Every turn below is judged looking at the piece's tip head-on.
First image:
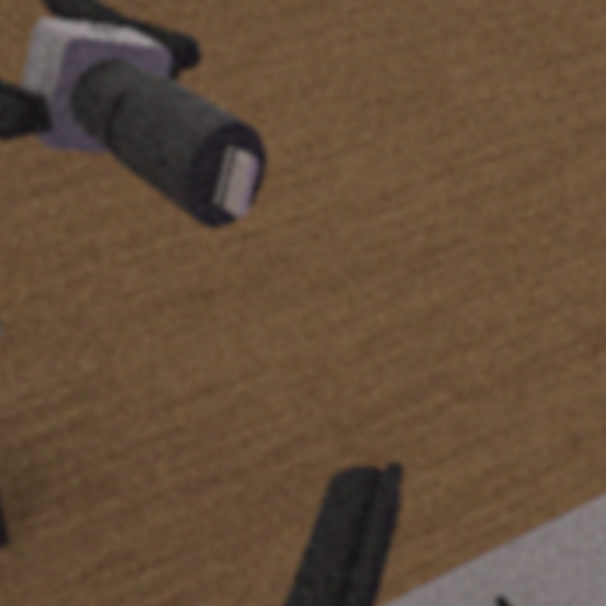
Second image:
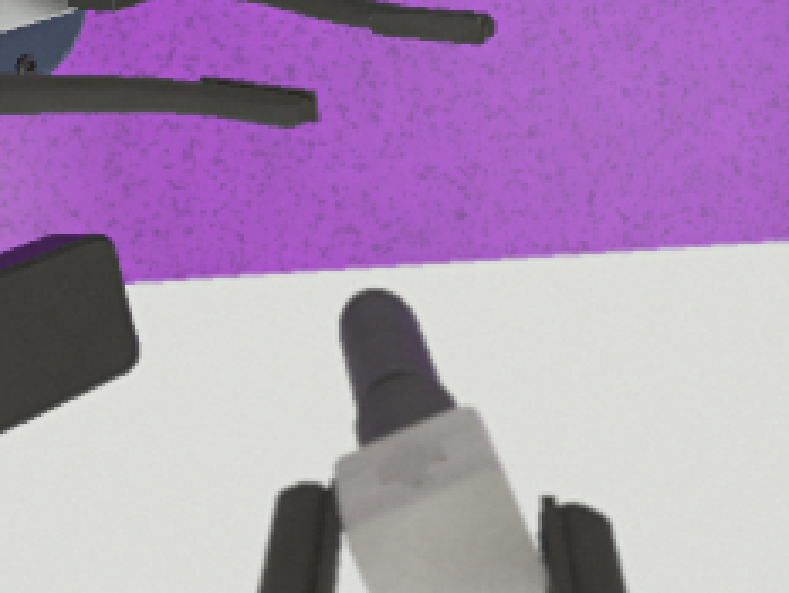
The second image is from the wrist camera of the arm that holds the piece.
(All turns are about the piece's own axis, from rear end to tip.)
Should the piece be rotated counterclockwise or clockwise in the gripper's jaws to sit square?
counterclockwise
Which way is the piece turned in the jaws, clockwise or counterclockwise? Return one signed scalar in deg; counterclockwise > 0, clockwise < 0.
-24
